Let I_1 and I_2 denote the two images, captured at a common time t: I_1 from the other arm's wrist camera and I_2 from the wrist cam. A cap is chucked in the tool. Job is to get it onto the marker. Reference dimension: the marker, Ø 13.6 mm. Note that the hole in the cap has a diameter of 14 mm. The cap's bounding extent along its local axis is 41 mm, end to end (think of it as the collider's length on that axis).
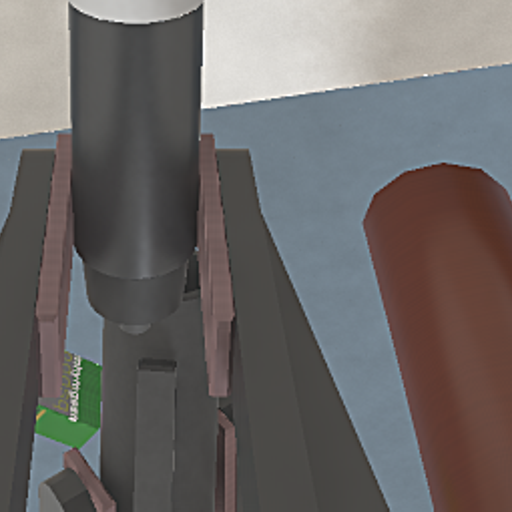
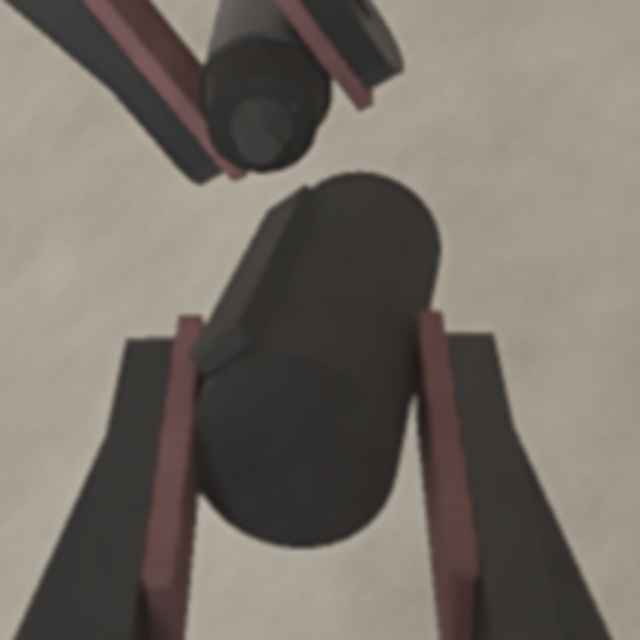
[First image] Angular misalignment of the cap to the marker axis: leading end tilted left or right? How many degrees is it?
right, 1.1°
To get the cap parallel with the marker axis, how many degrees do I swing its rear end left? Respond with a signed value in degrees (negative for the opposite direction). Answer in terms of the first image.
-1.1
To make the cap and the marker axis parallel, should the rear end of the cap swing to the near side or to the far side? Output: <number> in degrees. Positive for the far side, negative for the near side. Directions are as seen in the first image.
12.6
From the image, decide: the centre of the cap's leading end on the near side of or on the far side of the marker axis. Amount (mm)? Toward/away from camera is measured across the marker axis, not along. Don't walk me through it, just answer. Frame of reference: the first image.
far side, 14.3 mm
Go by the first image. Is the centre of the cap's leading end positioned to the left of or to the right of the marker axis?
right
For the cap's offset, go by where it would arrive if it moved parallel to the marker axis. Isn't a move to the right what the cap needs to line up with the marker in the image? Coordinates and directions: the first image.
No
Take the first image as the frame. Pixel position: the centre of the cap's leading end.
(163, 270)
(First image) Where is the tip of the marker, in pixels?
(135, 322)
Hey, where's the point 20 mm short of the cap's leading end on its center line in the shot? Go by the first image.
(159, 402)
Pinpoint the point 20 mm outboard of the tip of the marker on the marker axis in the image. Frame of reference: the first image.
(134, 443)
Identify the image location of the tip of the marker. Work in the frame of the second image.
(258, 147)
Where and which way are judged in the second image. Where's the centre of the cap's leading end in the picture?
(362, 245)
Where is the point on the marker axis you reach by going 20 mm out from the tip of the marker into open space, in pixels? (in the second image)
(244, 253)
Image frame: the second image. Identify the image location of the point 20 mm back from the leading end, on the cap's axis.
(333, 330)
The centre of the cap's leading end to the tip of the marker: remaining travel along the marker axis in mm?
3.5 mm
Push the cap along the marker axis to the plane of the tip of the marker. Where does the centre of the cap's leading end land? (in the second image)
(362, 227)
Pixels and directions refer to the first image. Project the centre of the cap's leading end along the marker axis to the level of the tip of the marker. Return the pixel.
(164, 249)
